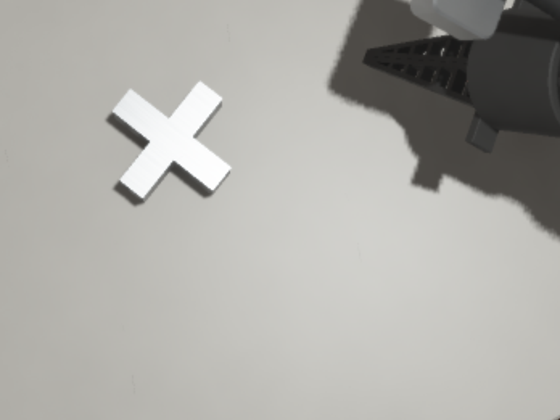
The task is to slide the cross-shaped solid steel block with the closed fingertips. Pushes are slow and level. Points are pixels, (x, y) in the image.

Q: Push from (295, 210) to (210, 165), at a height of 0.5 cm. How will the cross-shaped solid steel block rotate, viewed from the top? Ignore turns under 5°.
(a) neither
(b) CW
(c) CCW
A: a

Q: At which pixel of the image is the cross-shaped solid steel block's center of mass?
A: (171, 142)

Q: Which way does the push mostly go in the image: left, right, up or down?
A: left
